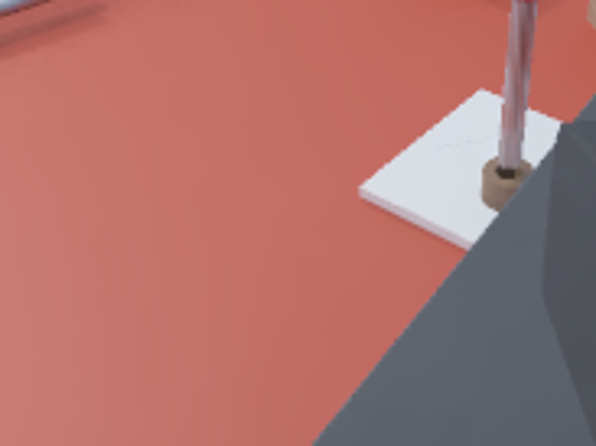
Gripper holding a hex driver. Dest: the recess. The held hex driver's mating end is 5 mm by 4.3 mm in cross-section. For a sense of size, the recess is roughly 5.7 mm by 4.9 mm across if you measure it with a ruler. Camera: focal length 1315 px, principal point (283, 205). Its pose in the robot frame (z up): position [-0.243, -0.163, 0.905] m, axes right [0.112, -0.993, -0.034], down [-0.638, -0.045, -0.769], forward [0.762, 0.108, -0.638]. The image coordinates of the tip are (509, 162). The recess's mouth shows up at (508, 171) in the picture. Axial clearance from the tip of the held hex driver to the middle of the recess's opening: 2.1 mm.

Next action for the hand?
It's lined up and straight, so slide it straight in.

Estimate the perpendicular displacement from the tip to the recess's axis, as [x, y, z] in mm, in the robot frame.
[-0.1, 0.0, 0.0]

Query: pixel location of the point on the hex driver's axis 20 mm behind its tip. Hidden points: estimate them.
(516, 84)

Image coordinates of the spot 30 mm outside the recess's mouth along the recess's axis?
(520, 51)

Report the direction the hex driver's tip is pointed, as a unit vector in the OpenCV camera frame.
[0.03, 0.77, 0.64]

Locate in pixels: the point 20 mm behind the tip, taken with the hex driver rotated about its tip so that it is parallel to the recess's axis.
(516, 84)

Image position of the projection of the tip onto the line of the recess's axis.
(509, 163)

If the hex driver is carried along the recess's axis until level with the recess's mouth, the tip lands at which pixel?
(508, 170)

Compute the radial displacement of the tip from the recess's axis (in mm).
0
